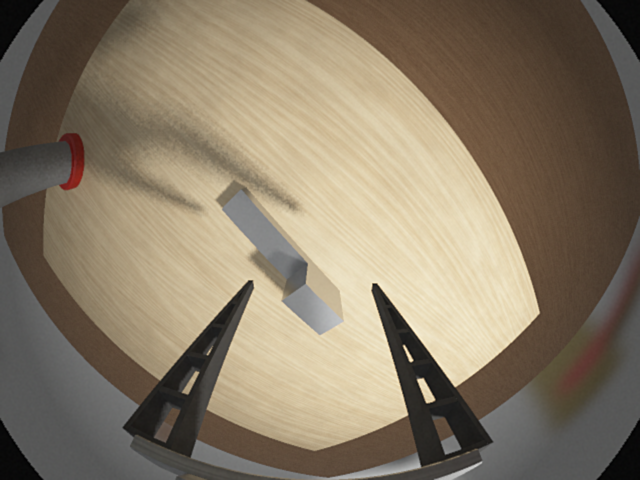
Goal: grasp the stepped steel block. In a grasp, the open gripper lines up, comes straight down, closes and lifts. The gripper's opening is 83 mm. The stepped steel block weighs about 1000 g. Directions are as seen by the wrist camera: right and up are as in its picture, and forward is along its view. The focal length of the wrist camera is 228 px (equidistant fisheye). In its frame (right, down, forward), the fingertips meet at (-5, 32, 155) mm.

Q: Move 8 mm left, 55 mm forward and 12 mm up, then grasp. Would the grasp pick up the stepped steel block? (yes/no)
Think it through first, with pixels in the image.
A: Open fingertips: (262, 260) and (350, 262)
Their height above the table: 28 mm
Way in: clear.
Between the pads: nothing. They close 4 mm to the side of it.
Answer: no

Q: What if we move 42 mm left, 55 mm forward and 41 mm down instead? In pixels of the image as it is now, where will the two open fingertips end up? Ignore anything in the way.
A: (231, 312) and (314, 317)

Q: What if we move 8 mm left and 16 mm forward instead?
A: (249, 279) and (356, 283)

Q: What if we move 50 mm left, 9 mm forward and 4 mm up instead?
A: (198, 273) and (300, 279)

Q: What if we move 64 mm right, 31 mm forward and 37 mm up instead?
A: (340, 232) and (432, 235)

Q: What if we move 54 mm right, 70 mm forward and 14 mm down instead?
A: (326, 285) and (405, 284)

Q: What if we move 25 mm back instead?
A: (242, 291) and (381, 295)

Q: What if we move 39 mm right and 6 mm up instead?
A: (309, 276) and (422, 276)

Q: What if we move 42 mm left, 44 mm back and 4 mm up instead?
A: (166, 286) and (307, 297)
